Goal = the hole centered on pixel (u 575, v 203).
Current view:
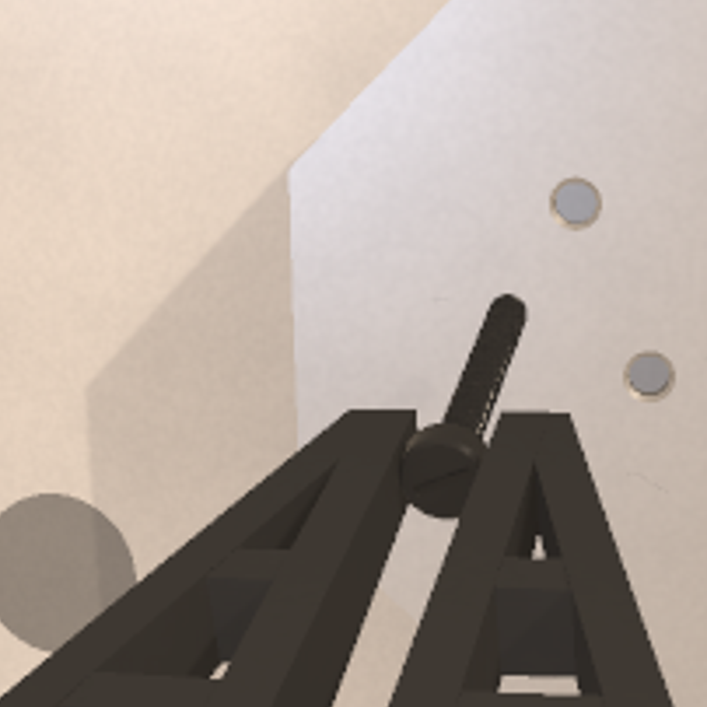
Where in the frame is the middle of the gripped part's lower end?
[508, 311]

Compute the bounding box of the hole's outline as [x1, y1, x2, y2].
[554, 183, 596, 224]

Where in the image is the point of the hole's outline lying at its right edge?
[596, 203]

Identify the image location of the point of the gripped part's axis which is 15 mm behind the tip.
[475, 396]

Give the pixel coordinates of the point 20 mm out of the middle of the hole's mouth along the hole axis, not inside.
[565, 224]

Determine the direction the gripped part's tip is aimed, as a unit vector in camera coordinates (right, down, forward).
[0.08, -0.42, 0.91]

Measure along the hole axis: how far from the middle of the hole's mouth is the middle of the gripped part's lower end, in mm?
Hard to tell when looking along the axis: about 0 to 11 mm. A look from the side would help.

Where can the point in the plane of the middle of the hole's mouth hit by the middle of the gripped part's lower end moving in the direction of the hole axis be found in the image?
[514, 300]

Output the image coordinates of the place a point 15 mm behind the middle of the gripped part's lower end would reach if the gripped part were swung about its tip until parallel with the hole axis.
[493, 340]

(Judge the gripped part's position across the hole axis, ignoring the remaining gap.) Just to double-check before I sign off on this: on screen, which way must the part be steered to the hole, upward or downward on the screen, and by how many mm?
Upward, 7.6 mm

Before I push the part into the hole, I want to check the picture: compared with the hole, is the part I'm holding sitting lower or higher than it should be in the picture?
lower

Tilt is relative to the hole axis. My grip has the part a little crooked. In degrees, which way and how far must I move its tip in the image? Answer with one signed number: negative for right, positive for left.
5.1°

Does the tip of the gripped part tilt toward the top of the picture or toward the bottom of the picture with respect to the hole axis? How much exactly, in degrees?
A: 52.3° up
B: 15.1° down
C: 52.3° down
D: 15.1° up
D
